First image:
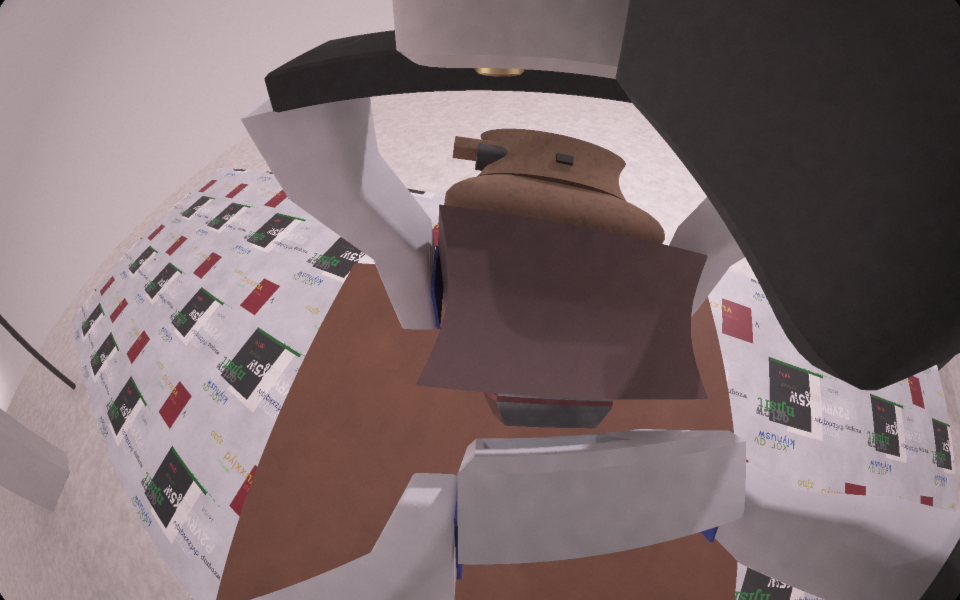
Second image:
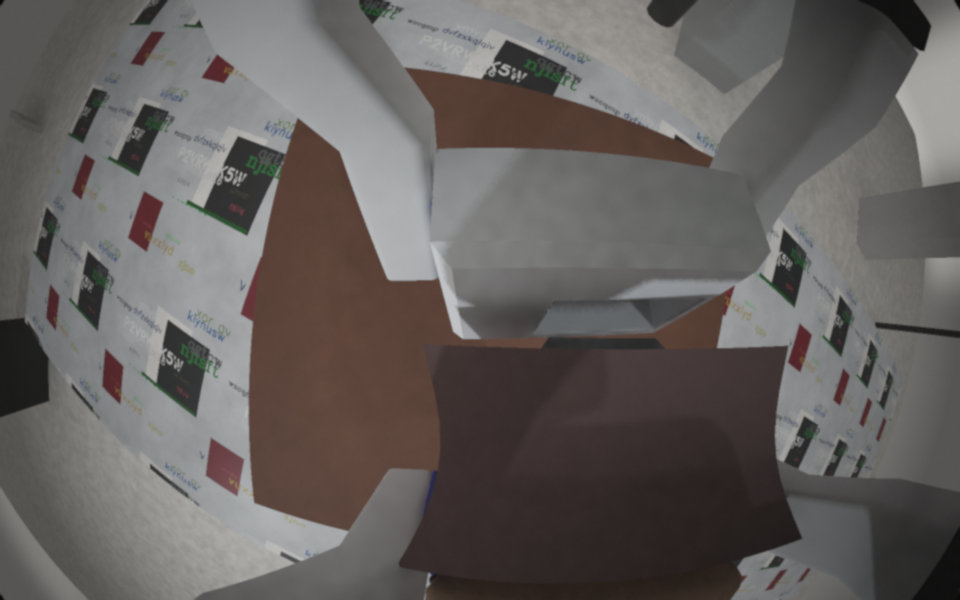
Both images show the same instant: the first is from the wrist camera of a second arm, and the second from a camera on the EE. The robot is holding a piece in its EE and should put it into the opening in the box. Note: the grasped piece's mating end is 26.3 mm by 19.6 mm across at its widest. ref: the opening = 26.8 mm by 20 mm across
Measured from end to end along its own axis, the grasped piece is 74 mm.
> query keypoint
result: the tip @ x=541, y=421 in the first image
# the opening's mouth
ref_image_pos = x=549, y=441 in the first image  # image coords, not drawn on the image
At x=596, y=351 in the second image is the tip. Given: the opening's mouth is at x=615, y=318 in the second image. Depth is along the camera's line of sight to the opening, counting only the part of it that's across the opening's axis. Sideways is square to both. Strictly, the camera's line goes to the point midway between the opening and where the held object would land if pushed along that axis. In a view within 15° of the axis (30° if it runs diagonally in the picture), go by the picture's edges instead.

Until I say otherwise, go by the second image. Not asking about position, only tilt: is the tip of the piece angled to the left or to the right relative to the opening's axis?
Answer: right

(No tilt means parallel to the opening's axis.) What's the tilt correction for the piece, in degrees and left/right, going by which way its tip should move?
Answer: 2° left

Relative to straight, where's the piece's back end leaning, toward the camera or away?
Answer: It's leaning toward the camera.

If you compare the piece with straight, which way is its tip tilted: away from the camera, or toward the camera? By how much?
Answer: Away from the camera, 10 degrees

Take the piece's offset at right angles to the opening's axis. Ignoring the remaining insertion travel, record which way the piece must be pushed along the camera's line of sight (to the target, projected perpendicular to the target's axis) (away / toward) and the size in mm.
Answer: Toward, 10.1 mm

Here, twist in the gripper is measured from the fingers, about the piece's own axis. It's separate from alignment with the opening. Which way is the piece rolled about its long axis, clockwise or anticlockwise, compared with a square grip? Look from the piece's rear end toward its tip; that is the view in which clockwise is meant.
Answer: anticlockwise

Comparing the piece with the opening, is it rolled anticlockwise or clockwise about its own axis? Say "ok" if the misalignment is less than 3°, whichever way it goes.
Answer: anticlockwise

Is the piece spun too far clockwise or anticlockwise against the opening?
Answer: anticlockwise
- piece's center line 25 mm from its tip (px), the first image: x=551, y=318
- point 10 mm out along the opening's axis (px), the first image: x=548, y=394
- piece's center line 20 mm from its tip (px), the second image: x=597, y=448
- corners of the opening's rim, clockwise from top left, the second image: x=556, y=302, x=704, y=299, x=653, y=329, x=534, y=333
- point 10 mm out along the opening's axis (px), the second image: x=621, y=373
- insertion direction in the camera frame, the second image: [-0.02, -0.95, 0.32]
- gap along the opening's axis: 3.9 mm
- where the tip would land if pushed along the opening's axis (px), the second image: x=594, y=333
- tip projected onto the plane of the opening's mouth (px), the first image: x=542, y=438
